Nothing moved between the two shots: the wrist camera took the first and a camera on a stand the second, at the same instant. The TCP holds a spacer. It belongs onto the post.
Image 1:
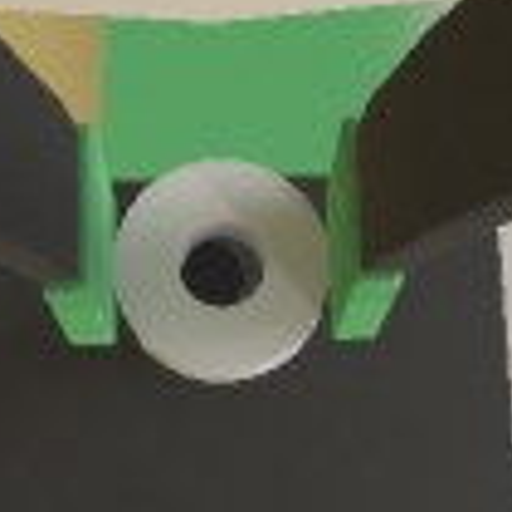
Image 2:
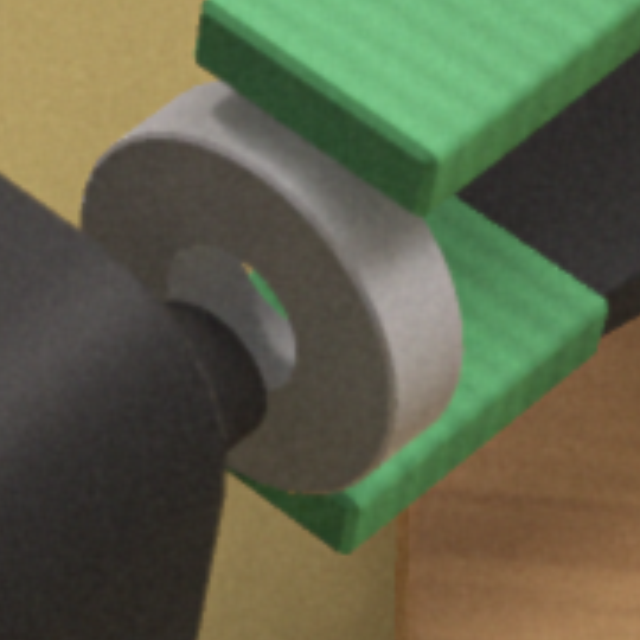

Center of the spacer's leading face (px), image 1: (221, 277)
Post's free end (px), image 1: (204, 278)
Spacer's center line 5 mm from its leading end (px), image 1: (221, 265)
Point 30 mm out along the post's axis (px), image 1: (201, 201)
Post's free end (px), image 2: (206, 368)
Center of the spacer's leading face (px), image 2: (231, 318)
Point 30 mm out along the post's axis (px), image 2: (549, 88)
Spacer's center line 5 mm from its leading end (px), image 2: (291, 271)
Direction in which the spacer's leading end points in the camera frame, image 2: [-0.72, 0.58, -0.38]
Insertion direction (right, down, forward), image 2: [-0.71, 0.59, -0.37]
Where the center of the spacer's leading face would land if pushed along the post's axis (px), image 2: (204, 340)
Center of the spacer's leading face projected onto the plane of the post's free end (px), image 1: (221, 282)
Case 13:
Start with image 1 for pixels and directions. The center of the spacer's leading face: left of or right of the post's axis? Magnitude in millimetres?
Right, 2.0 mm
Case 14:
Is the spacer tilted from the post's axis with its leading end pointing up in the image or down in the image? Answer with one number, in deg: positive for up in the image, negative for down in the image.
-1
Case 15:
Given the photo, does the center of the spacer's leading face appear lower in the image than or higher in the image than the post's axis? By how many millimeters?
Lower, 0.4 mm
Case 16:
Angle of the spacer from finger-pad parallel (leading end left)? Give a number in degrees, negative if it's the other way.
0
